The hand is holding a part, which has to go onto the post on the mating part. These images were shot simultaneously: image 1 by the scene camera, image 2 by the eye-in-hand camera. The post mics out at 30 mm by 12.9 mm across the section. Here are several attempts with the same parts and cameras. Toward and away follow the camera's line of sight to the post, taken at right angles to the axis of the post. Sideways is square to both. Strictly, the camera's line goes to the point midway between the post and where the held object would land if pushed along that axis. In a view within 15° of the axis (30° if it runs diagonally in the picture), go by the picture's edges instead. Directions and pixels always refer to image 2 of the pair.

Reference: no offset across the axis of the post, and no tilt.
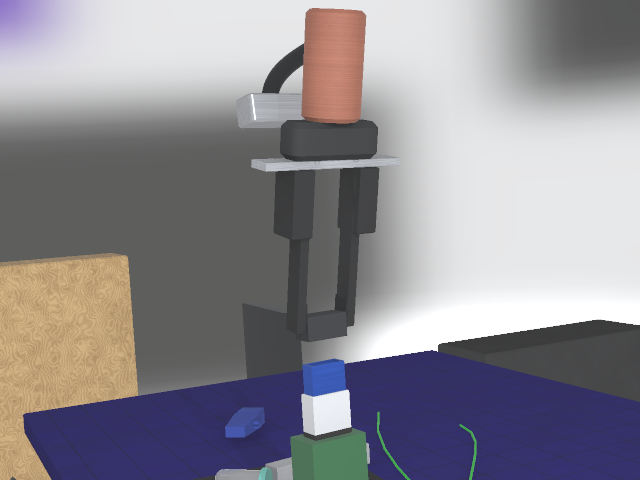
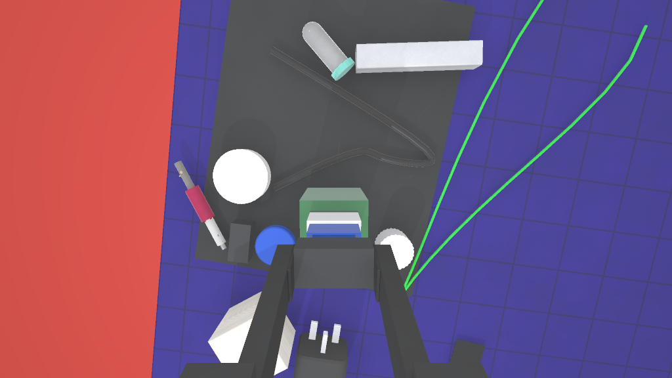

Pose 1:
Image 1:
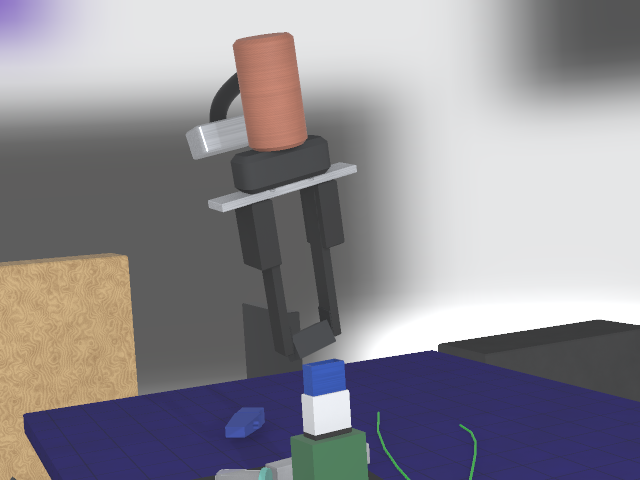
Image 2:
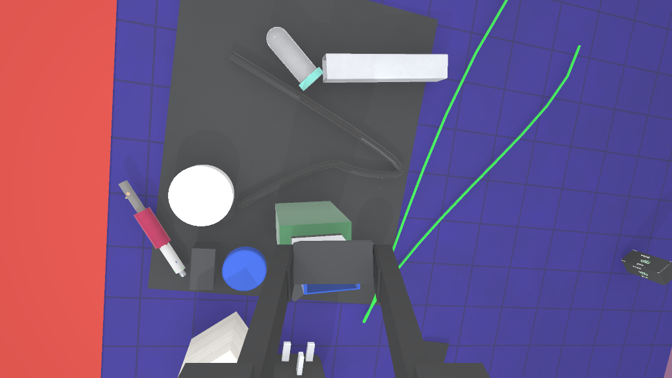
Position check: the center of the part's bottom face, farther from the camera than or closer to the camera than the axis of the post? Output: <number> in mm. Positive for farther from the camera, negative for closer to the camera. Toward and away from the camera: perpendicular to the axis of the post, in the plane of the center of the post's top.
-12.4
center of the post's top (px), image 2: [332, 280]
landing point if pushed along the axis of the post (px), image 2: [332, 254]
